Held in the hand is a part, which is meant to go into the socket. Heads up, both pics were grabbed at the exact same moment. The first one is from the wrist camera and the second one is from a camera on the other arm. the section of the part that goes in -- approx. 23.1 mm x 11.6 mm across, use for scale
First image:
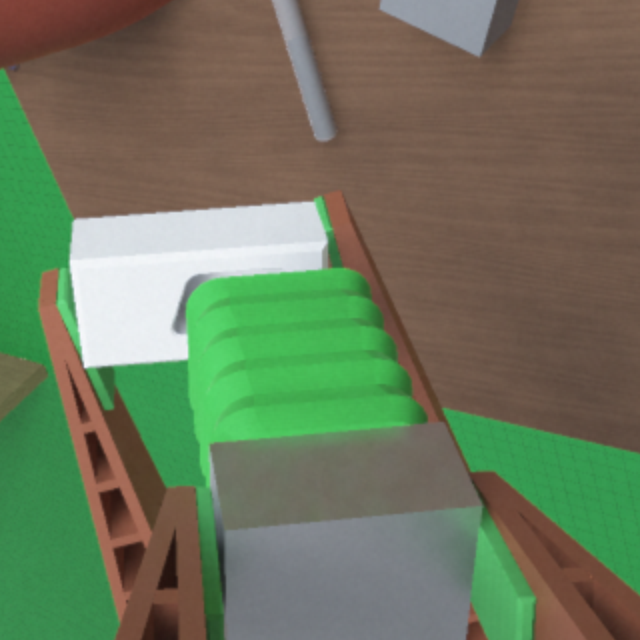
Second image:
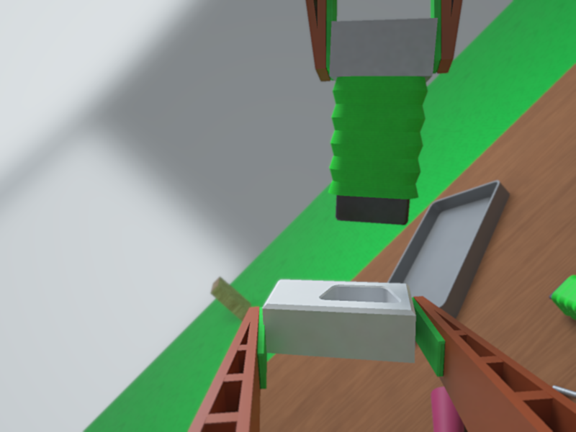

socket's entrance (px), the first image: (238, 302)
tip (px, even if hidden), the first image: (269, 313)
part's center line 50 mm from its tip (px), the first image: (334, 538)
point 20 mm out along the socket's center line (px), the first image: (248, 369)
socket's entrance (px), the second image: (359, 292)
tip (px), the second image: (371, 219)
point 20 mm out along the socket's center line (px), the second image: (359, 232)
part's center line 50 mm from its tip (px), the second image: (381, 60)
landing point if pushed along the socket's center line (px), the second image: (371, 280)
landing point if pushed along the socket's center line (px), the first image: (256, 245)
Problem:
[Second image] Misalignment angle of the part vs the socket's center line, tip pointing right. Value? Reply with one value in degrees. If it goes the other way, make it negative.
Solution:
-3
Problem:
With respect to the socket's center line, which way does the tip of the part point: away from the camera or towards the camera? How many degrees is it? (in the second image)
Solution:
0 degrees
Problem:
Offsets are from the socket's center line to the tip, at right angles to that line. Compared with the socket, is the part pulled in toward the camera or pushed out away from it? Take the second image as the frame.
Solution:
Pushed out
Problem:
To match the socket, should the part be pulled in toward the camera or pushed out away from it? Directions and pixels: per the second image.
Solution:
Pulled in
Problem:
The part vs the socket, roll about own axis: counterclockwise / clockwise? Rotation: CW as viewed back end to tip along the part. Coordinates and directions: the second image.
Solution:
clockwise
